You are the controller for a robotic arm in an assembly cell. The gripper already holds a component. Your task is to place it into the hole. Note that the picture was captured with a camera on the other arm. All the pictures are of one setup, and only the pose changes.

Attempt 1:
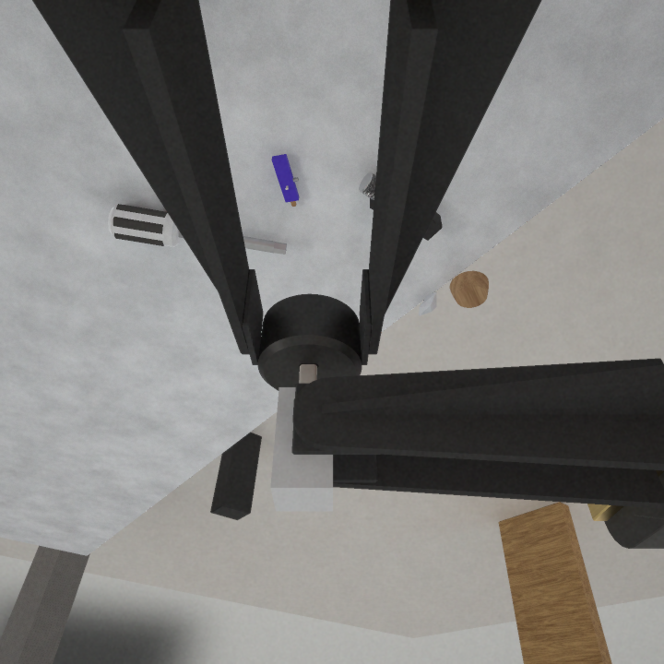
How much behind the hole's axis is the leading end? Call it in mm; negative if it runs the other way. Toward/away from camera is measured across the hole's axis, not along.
-0.1
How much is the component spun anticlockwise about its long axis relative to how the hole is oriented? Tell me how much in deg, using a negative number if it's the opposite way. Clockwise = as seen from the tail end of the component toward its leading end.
0.0
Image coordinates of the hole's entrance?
(308, 366)
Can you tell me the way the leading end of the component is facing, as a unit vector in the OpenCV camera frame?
[0.00, -0.76, 0.65]

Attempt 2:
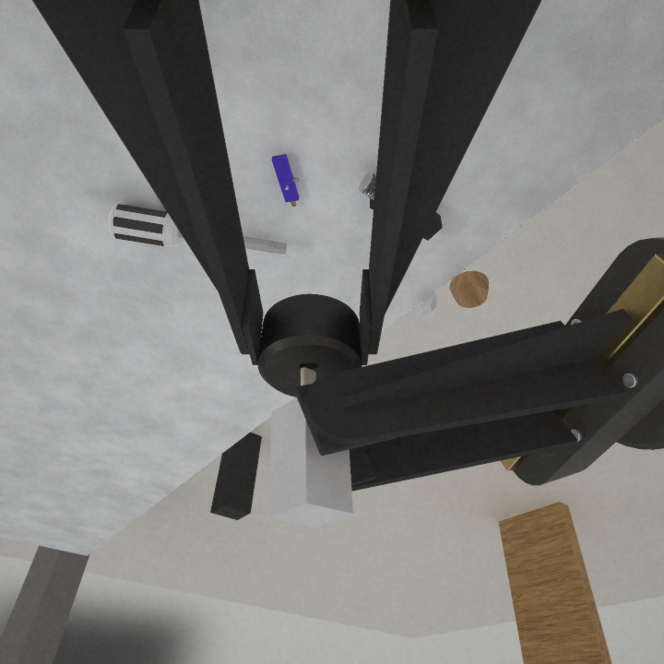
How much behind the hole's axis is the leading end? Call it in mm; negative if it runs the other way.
-3.2
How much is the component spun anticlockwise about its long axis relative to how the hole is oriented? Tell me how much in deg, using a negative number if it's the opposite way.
-42.0
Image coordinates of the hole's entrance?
(308, 366)
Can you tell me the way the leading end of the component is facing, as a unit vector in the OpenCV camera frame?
[-0.04, -0.81, 0.58]

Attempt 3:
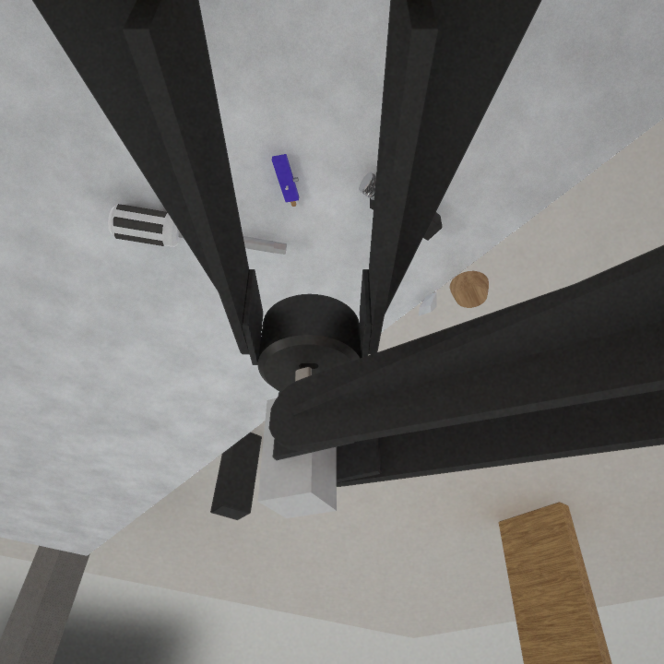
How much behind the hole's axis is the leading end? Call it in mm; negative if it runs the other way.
2.0
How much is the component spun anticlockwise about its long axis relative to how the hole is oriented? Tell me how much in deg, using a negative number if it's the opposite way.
24.7
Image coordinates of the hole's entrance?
(308, 366)
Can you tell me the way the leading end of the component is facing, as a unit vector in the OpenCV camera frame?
[0.00, -0.79, 0.61]

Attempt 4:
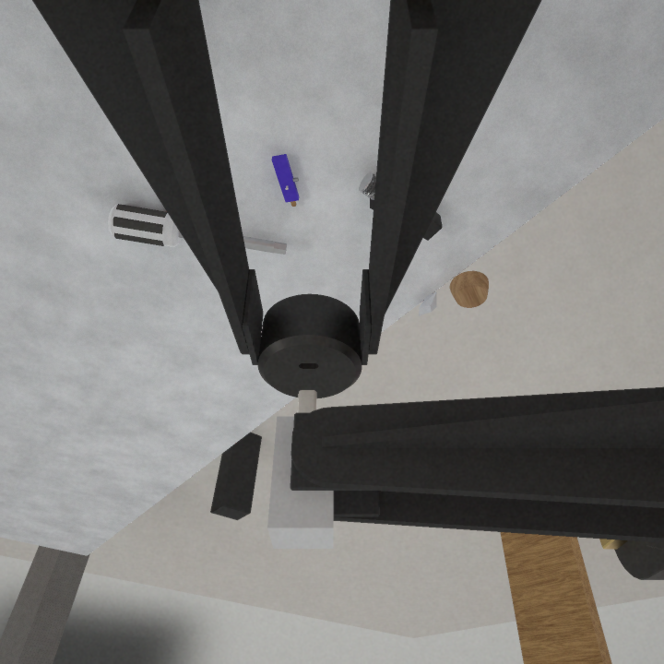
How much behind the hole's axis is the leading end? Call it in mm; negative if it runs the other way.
0.0
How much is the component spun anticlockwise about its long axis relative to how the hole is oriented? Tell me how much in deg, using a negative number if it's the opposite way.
0.0
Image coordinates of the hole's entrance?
(308, 366)
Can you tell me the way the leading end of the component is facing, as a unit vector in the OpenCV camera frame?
[0.00, -0.76, 0.65]

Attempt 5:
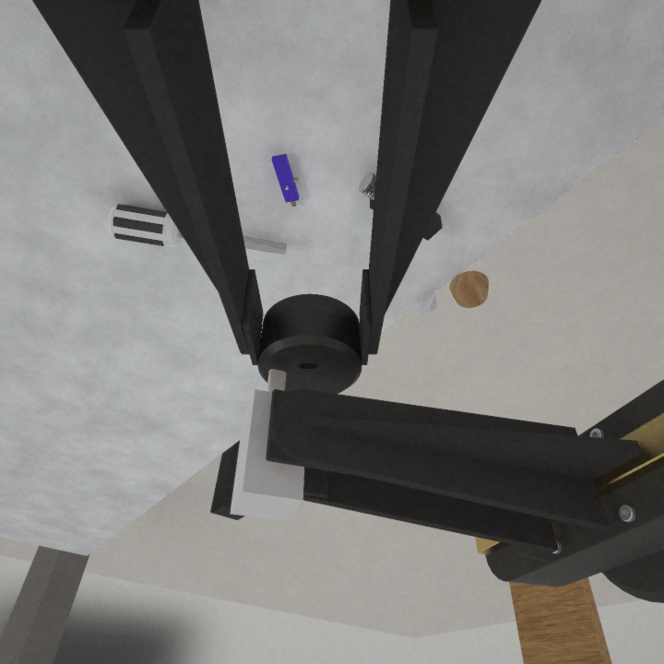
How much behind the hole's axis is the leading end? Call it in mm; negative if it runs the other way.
1.9
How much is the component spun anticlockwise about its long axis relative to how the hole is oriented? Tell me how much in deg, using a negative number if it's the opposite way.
-20.2
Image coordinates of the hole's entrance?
(308, 366)
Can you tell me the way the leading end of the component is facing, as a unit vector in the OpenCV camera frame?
[0.00, -0.76, 0.65]

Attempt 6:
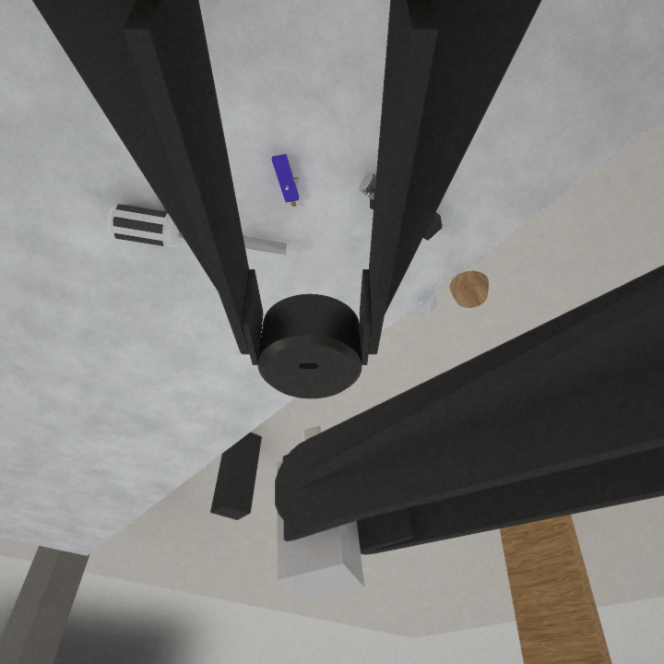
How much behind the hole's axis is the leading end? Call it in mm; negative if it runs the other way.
2.6
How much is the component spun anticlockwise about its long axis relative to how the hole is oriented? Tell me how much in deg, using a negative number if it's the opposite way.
20.0
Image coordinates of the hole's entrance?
(308, 366)
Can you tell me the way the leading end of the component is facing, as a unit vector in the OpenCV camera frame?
[-0.09, -0.67, 0.74]

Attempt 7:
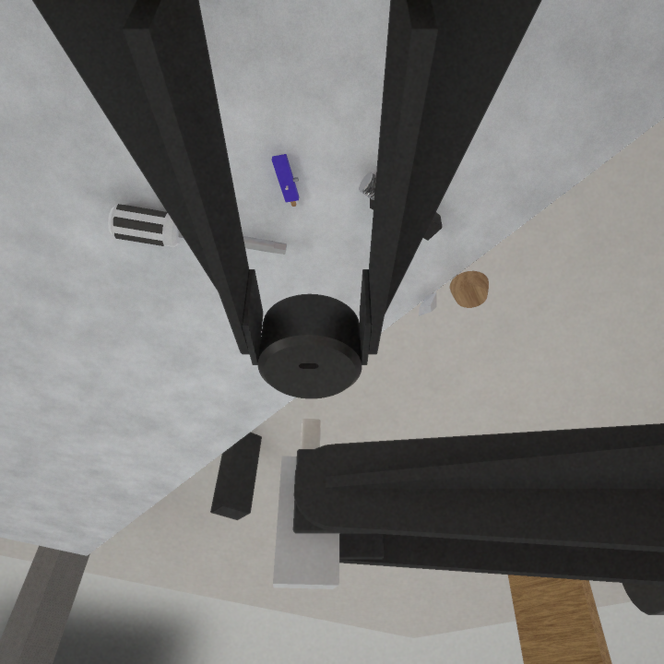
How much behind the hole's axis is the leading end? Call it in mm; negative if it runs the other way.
0.1
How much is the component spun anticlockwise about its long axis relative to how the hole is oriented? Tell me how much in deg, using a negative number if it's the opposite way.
-5.6
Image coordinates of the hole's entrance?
(308, 366)
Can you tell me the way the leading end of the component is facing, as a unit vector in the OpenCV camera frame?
[0.02, -0.86, 0.51]
